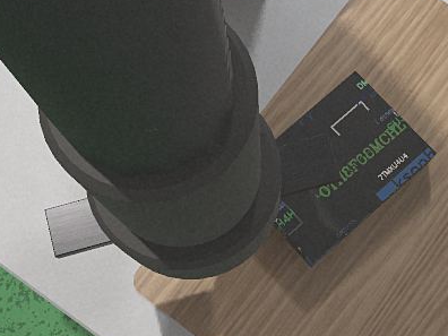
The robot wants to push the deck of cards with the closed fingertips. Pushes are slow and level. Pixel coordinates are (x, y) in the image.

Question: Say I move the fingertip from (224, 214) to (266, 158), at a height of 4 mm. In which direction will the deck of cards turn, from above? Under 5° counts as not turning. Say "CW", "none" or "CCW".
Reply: CW

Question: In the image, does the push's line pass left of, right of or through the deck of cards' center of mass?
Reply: Left of it

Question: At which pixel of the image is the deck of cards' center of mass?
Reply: (333, 168)

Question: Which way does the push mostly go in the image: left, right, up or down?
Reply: up
